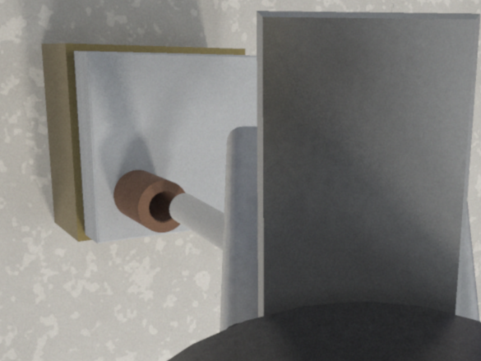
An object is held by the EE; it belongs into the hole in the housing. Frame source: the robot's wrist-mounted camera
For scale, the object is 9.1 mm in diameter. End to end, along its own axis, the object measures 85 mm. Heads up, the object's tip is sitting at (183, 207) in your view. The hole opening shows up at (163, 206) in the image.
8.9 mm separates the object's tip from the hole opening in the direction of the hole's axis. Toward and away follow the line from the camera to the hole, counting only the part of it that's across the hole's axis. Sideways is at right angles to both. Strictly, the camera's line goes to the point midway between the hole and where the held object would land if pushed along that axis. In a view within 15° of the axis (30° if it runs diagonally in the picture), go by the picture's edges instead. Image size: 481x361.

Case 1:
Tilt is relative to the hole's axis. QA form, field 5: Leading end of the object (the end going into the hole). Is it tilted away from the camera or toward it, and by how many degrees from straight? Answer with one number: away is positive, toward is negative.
-4.3°
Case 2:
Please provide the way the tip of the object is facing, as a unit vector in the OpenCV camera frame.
[-0.59, -0.29, 0.75]
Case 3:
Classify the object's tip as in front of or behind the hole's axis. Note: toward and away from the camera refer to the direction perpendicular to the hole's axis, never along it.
behind
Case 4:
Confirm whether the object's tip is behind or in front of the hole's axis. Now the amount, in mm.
behind, 2 mm
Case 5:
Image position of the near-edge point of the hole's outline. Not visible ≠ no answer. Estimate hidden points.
(151, 200)
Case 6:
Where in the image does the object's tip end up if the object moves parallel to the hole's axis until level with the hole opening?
(171, 202)
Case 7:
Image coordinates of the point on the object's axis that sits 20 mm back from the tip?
(215, 227)
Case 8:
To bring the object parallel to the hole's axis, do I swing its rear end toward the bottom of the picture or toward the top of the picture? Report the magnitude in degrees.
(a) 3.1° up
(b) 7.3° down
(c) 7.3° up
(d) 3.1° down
a
